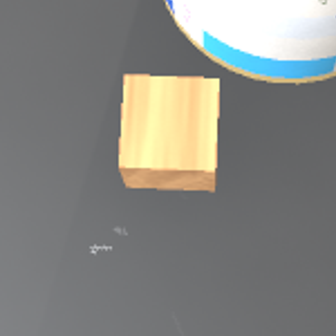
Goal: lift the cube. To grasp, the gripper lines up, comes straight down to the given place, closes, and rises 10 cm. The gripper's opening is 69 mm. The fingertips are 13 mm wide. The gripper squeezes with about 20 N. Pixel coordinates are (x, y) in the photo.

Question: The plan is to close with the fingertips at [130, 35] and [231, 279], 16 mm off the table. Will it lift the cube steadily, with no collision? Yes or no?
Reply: Yes
